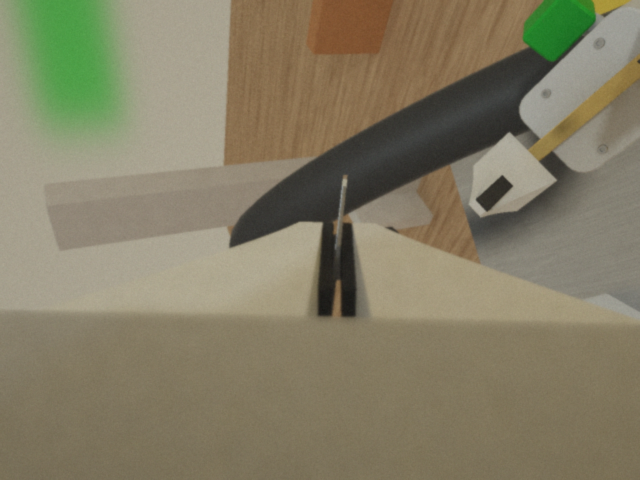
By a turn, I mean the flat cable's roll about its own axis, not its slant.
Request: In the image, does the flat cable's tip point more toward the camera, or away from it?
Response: away
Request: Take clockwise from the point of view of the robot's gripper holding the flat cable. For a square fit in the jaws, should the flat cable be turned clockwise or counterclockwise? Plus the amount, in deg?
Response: counterclockwise, 5°
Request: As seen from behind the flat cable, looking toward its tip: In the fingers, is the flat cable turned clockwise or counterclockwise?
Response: clockwise
